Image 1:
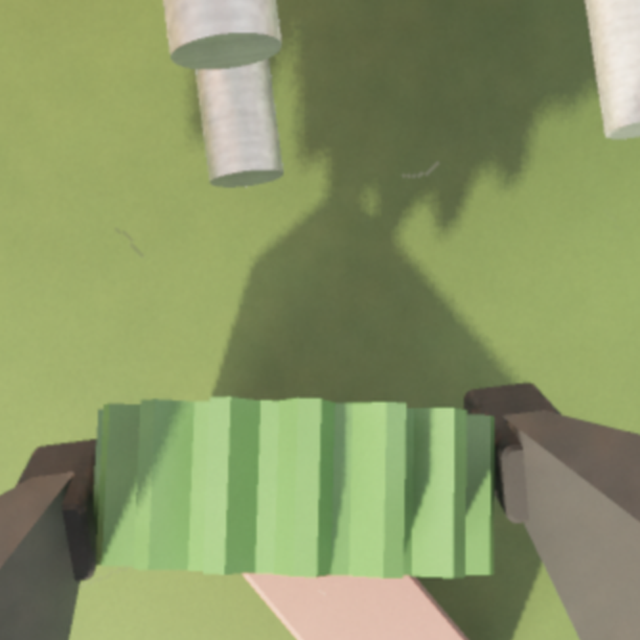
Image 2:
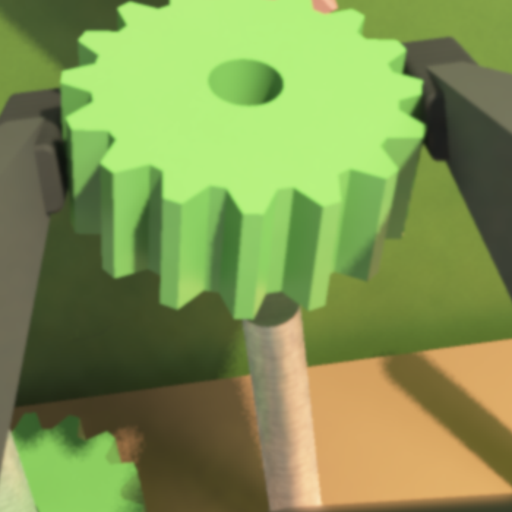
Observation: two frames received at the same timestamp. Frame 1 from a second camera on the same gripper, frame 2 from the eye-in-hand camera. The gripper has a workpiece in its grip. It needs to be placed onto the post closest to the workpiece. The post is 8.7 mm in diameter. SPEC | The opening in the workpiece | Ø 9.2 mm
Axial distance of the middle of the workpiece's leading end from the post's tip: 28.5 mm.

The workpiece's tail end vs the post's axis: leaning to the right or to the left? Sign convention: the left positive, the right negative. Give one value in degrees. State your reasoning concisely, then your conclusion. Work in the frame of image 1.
Leading end at (297,416)
10 mm back along its center line: (294,506)
If it were straight, that would be at (308,505)
The difference has a component of 14.2 px to the left
At about 9.04 px/mm, that's 14.2 / 9.04 = 1.6 mm
Its tail end leans asin(1.6 / 10) = 9° that way, so its leading end points to the right
Final answer: 9
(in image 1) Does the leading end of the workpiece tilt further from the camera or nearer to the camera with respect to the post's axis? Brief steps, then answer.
If it were straight, the workpiece would be seen about 89° from end-on
It's seen about 85° from end-on
Its tail end leans 89 - 85 = 4° nearer to the camera, so its leading end points further from the camera
Final answer: Further
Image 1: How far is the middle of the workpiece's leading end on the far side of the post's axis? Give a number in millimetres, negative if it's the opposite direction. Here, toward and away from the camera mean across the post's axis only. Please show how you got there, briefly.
Image 1: leading end at (297,416), post at (246,178)
Image 2: leading end at (238,182), post at (270,304)
Let g be the gap along the axis, d the offset away from image 1's camera, and s the offset to the right in image 1
s ≈ 2.2 mm
In image 1 it looks 26.7 mm out along the axis: 0.98 g + 0.21 d = 26.7
In image 2 it looks 15.5 mm out along the axis: 0.69 g + 0.73 d - 0.01 s = 15.5
Solving: g = 28.5 mm, d = -5.6 mm
Final answer: -5.6
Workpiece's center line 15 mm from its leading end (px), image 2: (245,91)
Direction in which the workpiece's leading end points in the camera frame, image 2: [-0.07, 0.82, 0.57]
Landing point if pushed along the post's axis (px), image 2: (258,335)
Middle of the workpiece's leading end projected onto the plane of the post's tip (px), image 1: (264,165)
